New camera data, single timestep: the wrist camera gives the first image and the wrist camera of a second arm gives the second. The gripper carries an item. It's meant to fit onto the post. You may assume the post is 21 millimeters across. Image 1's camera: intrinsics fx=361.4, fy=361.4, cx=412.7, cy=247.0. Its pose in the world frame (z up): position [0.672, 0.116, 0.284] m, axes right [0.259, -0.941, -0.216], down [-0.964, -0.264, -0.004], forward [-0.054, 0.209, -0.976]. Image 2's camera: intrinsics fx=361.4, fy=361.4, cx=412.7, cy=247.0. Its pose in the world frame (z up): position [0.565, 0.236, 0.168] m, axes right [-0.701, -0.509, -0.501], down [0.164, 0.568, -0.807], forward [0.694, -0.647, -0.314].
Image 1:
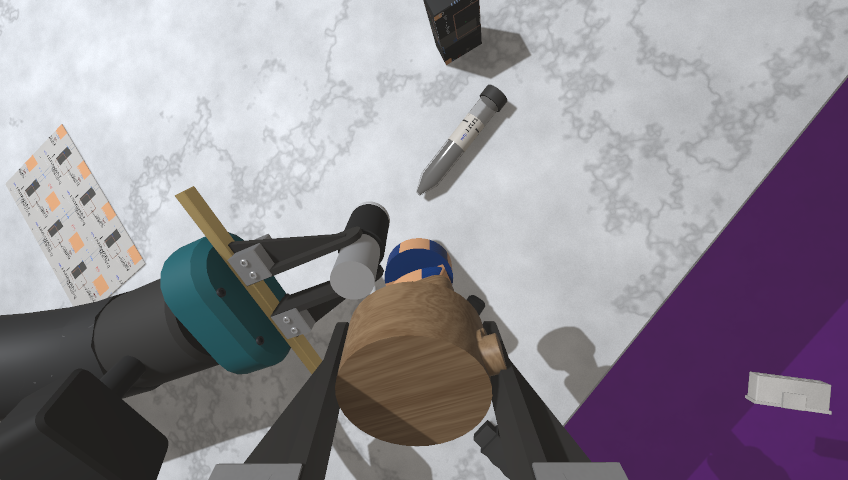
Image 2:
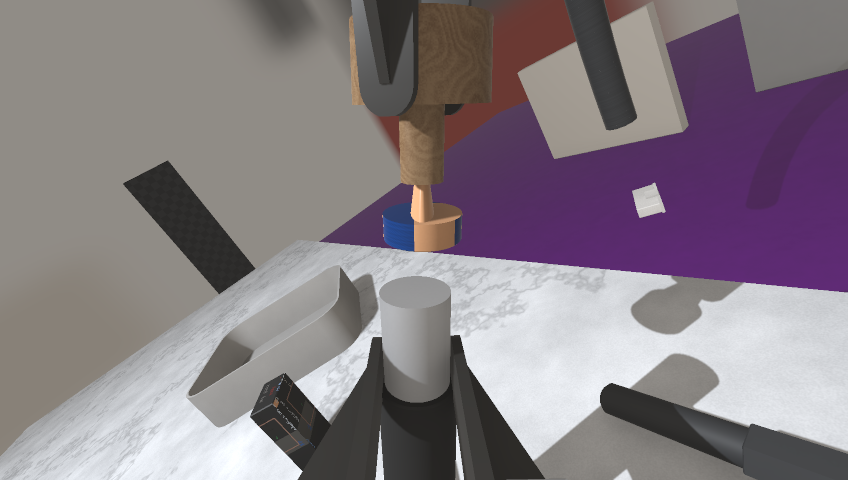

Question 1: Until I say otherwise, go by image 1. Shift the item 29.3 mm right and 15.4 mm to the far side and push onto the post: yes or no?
No. That move goes the wrong way. Move the item 29.3 mm left and 15.4 mm to the far side. Then push it straight on.
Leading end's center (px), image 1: [419, 267]
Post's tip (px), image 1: [352, 280]
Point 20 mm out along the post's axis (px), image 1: [344, 305]
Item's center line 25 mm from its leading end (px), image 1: [417, 300]
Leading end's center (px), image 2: [422, 237]
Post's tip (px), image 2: [415, 290]
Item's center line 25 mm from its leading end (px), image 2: [421, 169]
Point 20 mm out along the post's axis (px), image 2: [413, 225]
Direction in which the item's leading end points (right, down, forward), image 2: [0.02, 0.92, 0.38]
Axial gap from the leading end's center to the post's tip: 5.6 mm
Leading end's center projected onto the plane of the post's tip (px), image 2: [422, 251]
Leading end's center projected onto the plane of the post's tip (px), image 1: [419, 261]
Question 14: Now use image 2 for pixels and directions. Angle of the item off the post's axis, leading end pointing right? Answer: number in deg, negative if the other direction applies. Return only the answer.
0
